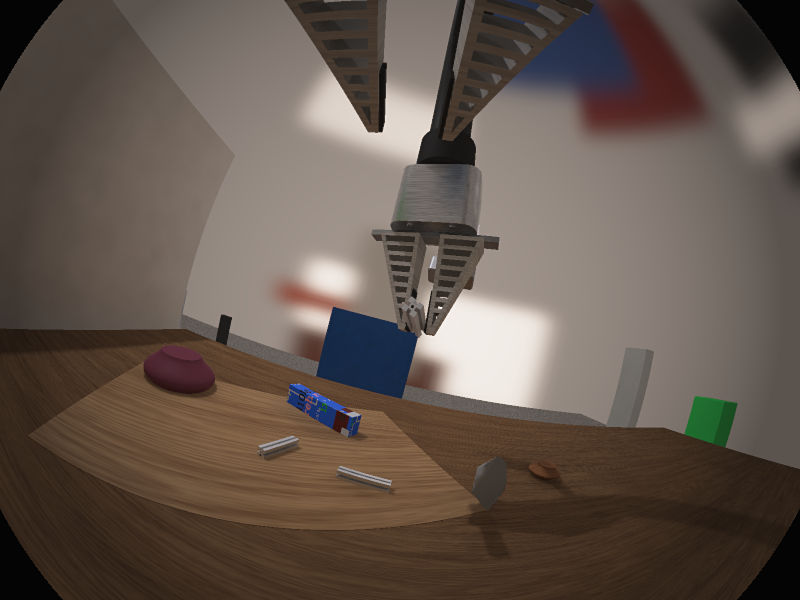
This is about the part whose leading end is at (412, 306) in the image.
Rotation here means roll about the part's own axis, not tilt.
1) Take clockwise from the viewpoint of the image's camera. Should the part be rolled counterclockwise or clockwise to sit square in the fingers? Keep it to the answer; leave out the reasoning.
counterclockwise
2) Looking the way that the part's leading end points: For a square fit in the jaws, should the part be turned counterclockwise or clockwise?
clockwise
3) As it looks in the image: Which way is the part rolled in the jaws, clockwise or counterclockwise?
clockwise
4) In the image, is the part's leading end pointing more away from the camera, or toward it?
toward
